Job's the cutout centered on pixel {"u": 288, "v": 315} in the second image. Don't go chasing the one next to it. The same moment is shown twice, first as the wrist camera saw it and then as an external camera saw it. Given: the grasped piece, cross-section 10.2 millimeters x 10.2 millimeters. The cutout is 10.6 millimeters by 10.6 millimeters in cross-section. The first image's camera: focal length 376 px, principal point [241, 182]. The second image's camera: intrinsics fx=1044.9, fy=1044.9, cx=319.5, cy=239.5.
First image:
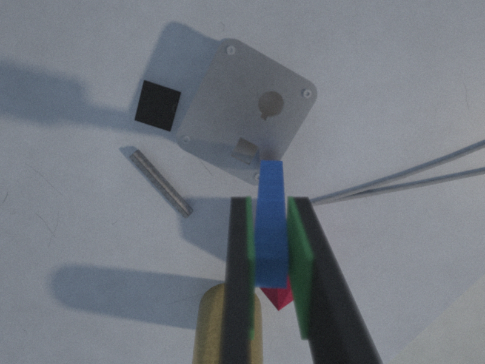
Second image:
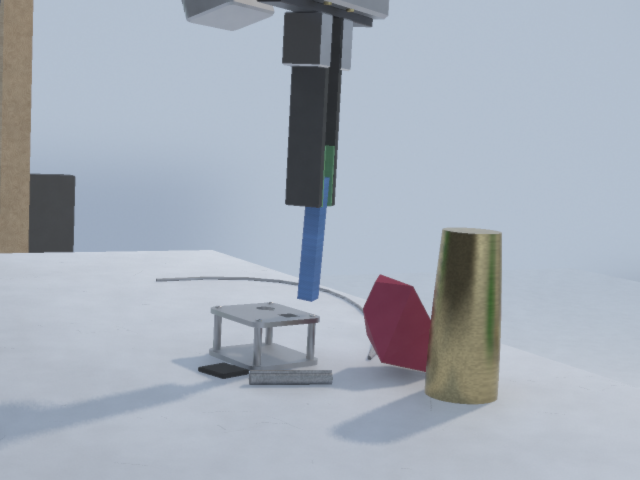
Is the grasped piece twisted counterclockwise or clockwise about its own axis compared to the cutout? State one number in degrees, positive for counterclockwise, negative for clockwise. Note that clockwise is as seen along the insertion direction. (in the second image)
+28
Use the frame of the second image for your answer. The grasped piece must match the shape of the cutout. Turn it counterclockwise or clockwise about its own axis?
Clockwise
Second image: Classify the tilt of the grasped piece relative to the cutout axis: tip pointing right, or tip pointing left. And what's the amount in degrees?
Left, 2°
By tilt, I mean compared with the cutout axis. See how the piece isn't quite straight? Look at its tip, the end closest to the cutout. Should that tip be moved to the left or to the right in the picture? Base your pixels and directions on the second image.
Right
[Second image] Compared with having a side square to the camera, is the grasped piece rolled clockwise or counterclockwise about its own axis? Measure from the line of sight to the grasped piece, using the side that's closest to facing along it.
Clockwise
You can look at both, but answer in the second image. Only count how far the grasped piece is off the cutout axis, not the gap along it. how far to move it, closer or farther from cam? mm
closer, 8.3 mm
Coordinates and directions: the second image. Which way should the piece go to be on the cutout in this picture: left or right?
left
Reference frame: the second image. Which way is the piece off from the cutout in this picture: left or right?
right
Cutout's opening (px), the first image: [244, 151]
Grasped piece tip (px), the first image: [271, 170]
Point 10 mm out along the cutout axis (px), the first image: [245, 156]
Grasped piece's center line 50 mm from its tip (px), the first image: [270, 223]
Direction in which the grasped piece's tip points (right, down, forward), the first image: [0.08, -0.40, 0.91]
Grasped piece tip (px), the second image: [307, 298]
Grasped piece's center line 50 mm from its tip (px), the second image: [314, 221]
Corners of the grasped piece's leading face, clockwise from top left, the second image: [297, 298], [304, 295], [318, 298], [311, 301]
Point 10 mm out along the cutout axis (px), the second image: [289, 299]
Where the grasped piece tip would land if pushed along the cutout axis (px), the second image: [307, 313]
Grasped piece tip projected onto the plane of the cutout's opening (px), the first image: [269, 164]
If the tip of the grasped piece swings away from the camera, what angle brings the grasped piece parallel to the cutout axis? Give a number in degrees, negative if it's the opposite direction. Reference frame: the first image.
+4
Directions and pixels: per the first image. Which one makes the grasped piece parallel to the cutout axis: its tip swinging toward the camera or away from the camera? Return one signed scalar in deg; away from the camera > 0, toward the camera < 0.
+4
